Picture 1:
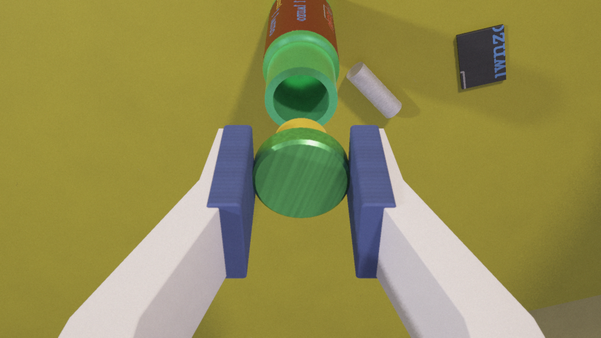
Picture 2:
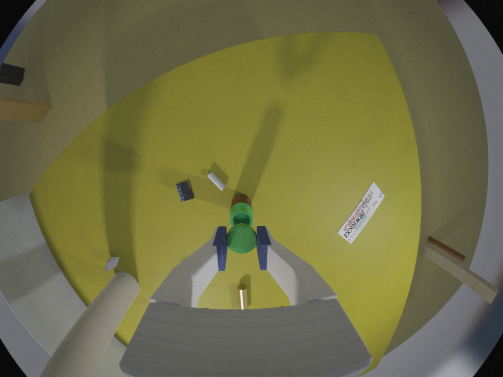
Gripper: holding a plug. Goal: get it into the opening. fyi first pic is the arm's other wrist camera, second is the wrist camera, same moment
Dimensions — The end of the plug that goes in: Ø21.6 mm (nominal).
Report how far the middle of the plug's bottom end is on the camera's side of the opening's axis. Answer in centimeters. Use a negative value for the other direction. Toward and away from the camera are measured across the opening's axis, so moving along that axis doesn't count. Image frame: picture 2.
-0.01

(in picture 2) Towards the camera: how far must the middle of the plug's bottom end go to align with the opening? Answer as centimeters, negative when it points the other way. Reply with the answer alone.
0.01
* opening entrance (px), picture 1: (301, 100)
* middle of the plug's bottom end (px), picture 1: (301, 141)
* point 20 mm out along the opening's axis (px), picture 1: (301, 127)
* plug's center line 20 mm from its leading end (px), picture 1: (301, 176)
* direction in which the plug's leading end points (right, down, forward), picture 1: [0.00, -0.58, 0.81]
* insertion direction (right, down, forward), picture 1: [0.00, -0.58, 0.81]
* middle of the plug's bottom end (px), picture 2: (241, 231)
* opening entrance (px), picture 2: (241, 221)
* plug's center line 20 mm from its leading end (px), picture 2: (241, 239)
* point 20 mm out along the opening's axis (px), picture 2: (241, 227)
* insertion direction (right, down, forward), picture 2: [-0.05, -0.21, 0.98]
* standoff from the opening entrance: 2.93 cm
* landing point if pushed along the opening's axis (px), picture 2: (241, 221)
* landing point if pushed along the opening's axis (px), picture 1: (301, 100)
